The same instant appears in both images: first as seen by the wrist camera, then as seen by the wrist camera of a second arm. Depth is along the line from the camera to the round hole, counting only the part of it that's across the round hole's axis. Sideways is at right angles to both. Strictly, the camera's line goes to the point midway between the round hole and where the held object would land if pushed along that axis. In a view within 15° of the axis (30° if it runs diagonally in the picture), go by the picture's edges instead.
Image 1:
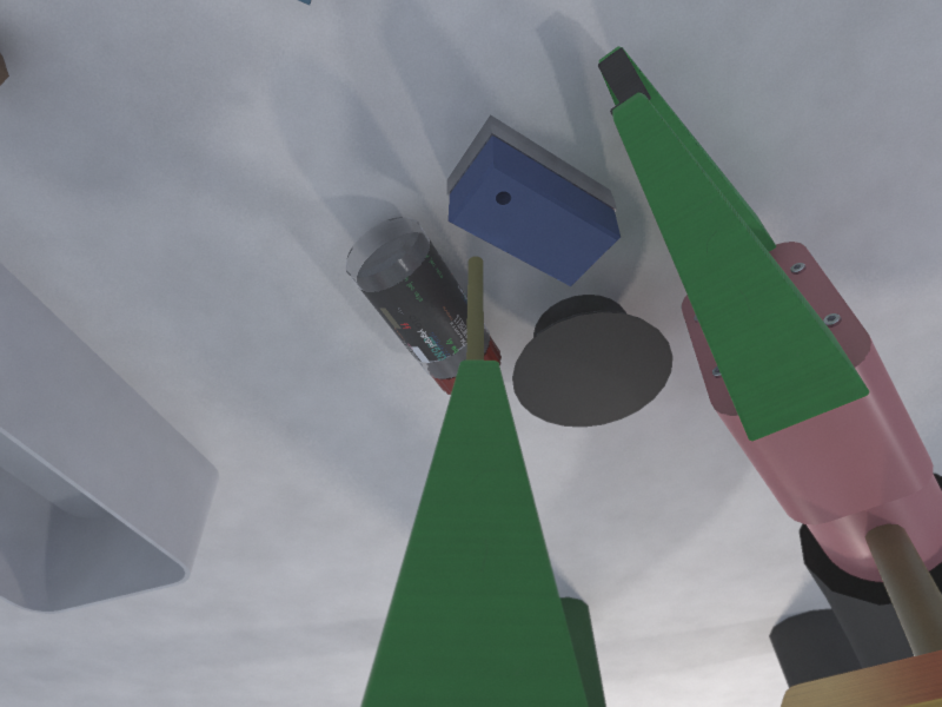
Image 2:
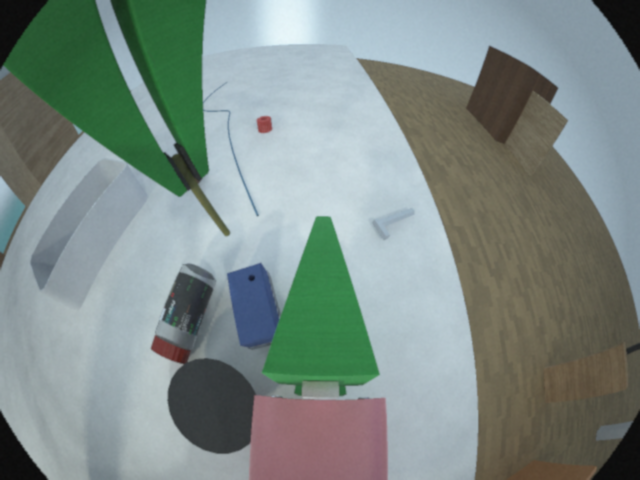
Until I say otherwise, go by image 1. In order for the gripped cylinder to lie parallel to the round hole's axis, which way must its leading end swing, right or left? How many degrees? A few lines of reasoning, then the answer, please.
Leading end at [475, 260]
30 mm back along its center line: [475, 335]
If it were straight, that would be at [475, 334]
The difference has a component of 0.0 px right
At about 3.86 px/mm, that's 0.0 / 3.86 = 0.0 mm
Its rear end leans asin(0.0 / 30) = 0° that way
=> 0 degrees

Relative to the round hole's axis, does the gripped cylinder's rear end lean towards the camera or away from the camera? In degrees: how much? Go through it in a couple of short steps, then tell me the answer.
Leading end at [475, 260]
30 mm back along its center line: [475, 335]
If it were straight, that would be at [475, 334]
The difference has a component of 1.0 px away from the camera
At about 2.7 px/mm, that's 1.0 / 2.7 = 0.4 mm
Its rear end leans asin(0.4 / 30) = 1° that way, so its leading end points towards the camera
=> 1 degree away

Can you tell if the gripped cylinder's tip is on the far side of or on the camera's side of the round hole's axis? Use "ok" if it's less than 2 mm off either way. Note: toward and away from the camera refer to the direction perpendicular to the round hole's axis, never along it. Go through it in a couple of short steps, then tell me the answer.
Image 1: leading end at [475, 260], round hole at [503, 198]
Image 2: leading end at [227, 233], round hole at [251, 277]
Let g be the gap along the axis, d the offset away from image 1's camera, and s the offset to the right in image 1
s ≈ -9.1 mm
In image 1 it looks 17.2 mm out along the axis: 0.56 g + 0.83 d + 0.03 s = 17.2
In image 2 it looks 6.1 mm across the axis (right is positive): -0.99 d + 0.13 s = 6.1
Solving: g = 42.1 mm, d = -7.4 mm
=> Camera's side

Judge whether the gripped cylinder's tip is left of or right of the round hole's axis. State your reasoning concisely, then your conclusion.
Leading end at [475, 260], round hole at [503, 198]
Gap along the axis ≈ 42.4 mm
Pushed straight in, it lands at [476, 180]
Its miss has a component of 26.8 px left
Scale that way ≈ 2.95 px/mm
Offset = 26.8 / 2.95 = 9.1 mm
=> Left
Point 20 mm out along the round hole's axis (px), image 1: [505, 233]
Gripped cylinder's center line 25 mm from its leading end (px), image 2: [209, 208]
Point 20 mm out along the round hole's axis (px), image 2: [241, 266]
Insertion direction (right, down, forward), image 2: [0.06, 0.50, 0.86]
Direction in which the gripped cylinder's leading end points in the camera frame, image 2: [0.06, 0.50, 0.87]
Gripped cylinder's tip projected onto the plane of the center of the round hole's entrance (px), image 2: [249, 263]
